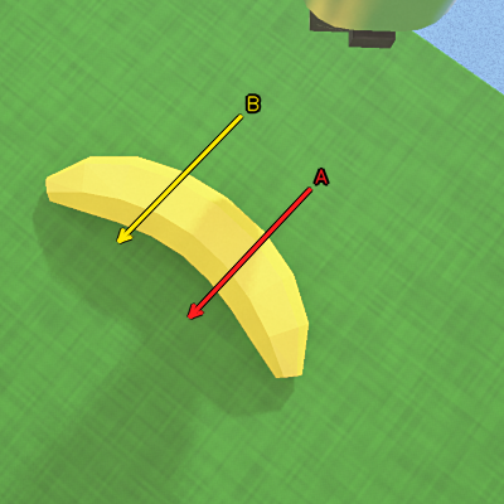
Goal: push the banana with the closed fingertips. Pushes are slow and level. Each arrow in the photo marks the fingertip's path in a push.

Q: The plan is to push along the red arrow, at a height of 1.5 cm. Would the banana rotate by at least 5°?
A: Yes
